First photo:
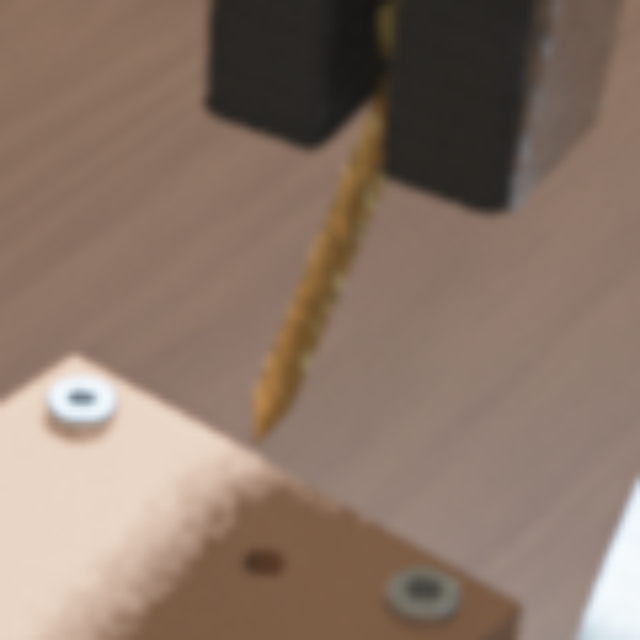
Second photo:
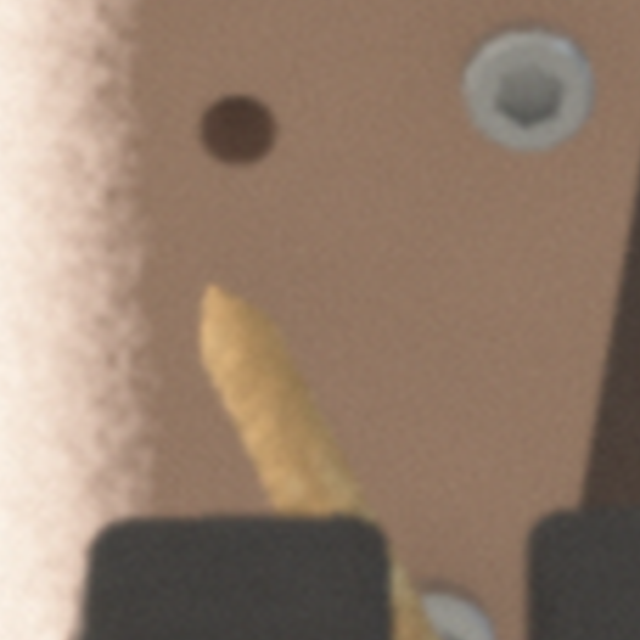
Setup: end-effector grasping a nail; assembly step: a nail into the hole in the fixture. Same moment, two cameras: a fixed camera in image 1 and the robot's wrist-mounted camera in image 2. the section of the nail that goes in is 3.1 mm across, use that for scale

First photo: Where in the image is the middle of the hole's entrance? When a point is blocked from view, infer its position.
(264, 562)
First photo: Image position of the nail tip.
(256, 442)
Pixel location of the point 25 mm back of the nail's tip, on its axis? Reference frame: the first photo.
(357, 195)
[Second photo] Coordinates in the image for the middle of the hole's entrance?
(238, 130)
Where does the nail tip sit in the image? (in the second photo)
(212, 290)
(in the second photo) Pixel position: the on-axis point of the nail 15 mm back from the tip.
(305, 472)
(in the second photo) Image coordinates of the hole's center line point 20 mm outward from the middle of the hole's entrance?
(233, 366)
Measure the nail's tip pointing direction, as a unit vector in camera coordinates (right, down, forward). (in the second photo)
[-0.22, -0.23, 0.95]
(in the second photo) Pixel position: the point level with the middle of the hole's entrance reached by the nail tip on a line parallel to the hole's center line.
(216, 153)
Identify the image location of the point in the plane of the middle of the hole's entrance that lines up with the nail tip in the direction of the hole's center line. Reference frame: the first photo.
(246, 565)
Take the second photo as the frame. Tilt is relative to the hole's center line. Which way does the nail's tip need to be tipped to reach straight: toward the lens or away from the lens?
Toward the lens, by 3°.
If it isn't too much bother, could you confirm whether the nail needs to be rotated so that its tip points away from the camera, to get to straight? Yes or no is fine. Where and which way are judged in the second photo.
No
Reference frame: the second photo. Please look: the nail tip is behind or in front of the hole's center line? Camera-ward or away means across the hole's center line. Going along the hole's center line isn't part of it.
behind
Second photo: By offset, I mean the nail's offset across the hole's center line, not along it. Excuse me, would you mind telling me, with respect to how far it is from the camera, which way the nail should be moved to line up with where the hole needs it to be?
Nearer the camera
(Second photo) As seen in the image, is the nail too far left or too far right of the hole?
Too far left
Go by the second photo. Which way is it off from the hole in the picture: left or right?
Left
